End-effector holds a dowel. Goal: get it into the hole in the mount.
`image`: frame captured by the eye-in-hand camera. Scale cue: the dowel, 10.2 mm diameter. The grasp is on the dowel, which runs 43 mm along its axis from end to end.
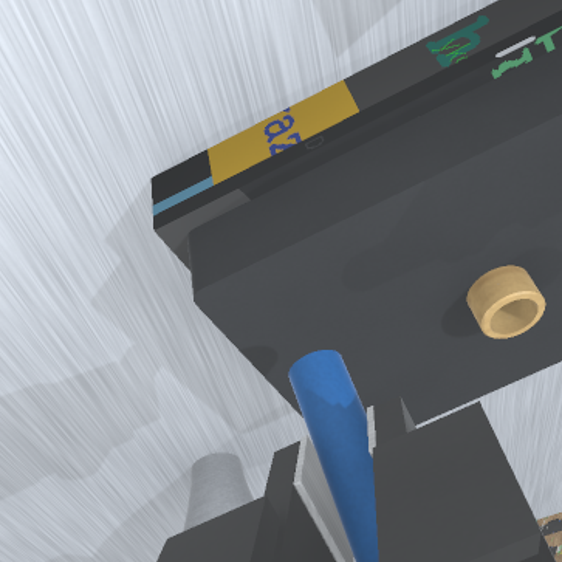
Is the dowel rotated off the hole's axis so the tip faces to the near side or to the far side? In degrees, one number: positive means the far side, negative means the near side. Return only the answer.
-7

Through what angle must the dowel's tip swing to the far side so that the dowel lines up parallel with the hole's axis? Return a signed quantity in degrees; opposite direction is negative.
7

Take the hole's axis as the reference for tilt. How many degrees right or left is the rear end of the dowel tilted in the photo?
4° right.

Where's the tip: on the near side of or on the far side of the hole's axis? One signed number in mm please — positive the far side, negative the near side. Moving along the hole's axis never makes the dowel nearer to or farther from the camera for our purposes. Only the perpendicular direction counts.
-19

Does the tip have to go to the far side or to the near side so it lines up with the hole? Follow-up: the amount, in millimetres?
19 mm to the far side

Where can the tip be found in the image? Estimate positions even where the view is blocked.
(315, 367)

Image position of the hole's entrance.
(514, 317)

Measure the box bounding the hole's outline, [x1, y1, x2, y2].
[489, 298, 538, 334]

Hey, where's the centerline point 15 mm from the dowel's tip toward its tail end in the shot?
(344, 440)

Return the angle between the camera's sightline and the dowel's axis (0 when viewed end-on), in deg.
60

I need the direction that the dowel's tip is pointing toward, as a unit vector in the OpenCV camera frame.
[-0.35, -0.72, 0.61]

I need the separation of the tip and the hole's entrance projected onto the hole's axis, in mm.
7

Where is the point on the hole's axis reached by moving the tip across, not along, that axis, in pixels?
(528, 340)

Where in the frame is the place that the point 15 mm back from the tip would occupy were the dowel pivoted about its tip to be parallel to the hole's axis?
(334, 438)

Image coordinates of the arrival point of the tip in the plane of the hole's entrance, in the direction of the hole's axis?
(308, 340)

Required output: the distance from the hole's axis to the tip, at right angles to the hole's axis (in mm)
43
